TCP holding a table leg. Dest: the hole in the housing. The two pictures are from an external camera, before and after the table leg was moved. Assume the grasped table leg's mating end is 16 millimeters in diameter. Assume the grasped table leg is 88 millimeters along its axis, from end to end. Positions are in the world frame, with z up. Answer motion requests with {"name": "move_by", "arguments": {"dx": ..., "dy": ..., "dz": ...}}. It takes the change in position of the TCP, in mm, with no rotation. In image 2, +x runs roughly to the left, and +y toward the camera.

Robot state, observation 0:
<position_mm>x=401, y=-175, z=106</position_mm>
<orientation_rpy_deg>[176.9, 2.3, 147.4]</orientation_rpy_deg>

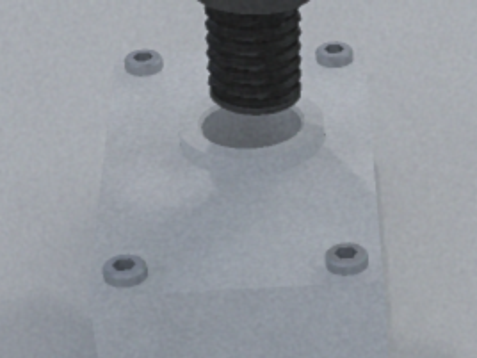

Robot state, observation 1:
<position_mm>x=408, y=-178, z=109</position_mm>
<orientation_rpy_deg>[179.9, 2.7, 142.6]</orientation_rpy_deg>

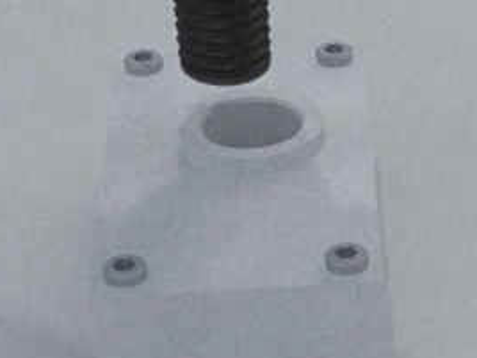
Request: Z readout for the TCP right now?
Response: 109 mm
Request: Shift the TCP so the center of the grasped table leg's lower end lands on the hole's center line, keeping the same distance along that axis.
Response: {"name": "move_by", "arguments": {"dx": -4, "dy": 3, "dz": 0}}
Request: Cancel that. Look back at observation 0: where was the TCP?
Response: x=401, y=-175, z=106
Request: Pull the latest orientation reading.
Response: [179.9, 2.7, 142.6]
